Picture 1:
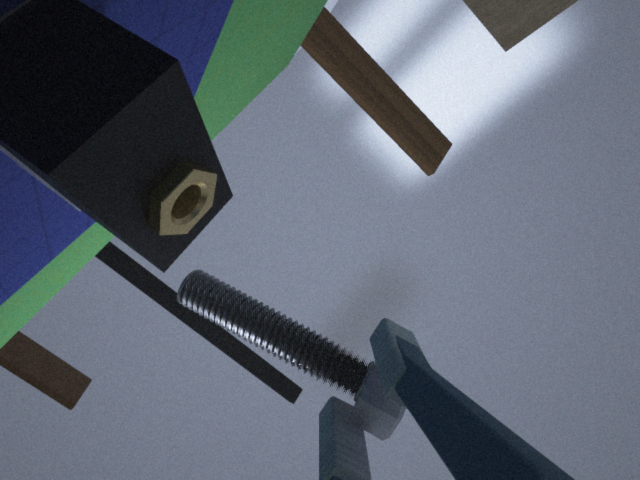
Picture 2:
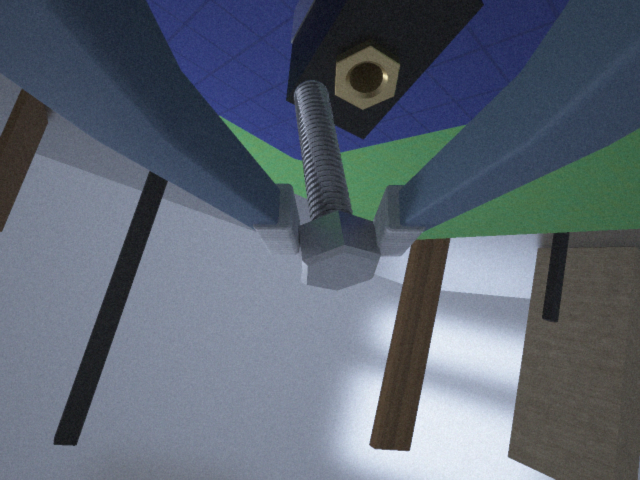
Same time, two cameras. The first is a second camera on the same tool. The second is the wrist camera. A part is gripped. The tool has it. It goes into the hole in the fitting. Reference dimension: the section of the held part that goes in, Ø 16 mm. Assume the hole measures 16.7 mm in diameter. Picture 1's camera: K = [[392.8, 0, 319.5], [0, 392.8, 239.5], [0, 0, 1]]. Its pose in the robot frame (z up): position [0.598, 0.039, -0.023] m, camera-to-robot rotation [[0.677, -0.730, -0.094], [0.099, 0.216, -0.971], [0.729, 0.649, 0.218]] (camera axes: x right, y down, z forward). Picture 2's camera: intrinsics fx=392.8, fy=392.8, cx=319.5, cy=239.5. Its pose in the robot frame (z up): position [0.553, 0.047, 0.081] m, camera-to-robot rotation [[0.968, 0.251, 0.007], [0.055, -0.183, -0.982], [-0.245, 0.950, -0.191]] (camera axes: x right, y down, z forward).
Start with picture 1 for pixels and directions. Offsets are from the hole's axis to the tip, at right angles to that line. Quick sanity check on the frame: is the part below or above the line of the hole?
Below

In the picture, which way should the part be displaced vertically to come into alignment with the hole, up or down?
Up

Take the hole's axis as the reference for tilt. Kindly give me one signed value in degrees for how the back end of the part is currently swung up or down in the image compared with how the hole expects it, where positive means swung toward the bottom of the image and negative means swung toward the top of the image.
-7.6°

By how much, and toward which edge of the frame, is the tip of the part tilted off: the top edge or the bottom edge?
7.6° toward the bottom edge
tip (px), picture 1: [189, 286]
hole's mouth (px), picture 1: [190, 204]
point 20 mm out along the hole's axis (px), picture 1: [227, 229]
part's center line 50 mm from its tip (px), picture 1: [297, 344]
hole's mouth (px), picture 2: [366, 80]
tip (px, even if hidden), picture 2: [310, 94]
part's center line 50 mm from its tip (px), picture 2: [324, 175]
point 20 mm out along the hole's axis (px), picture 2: [368, 106]
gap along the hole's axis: 19.9 mm
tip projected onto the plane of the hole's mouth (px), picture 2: [312, 69]
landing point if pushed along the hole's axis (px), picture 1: [153, 259]
